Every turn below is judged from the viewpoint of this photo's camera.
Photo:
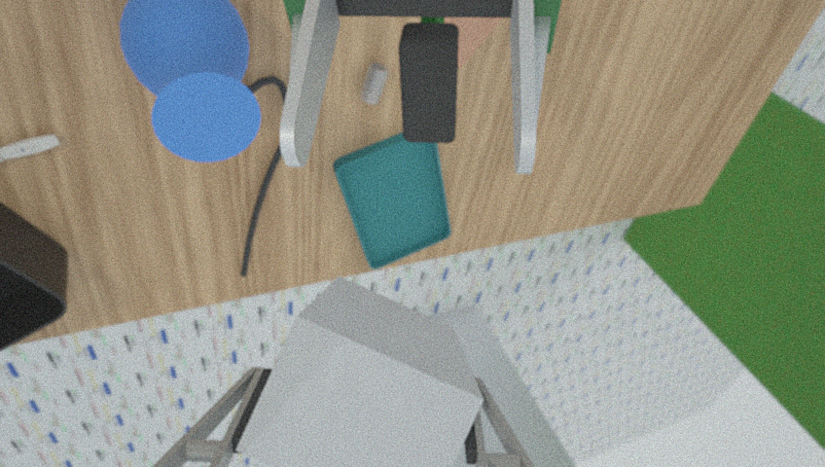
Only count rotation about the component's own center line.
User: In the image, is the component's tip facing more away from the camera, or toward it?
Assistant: away
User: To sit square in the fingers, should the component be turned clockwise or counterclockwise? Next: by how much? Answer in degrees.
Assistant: counterclockwise, 22 degrees
